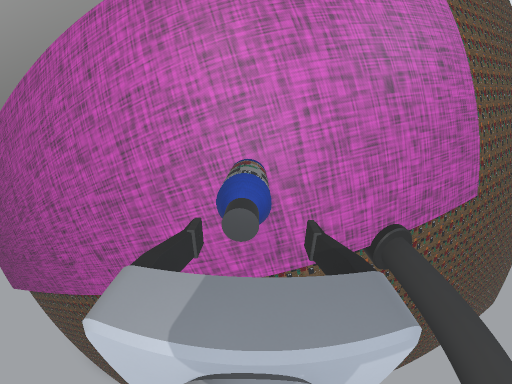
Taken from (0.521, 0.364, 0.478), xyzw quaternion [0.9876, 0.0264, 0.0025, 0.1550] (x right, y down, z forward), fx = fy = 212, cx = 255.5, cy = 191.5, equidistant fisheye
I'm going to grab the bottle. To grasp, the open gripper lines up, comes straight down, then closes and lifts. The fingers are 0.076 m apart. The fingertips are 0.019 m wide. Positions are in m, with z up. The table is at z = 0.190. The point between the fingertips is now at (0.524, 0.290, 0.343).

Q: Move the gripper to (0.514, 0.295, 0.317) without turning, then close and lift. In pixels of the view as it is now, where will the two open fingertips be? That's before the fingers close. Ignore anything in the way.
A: (199, 210) and (289, 213)

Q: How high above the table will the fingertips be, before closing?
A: 0.127 m

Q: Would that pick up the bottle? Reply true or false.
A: true
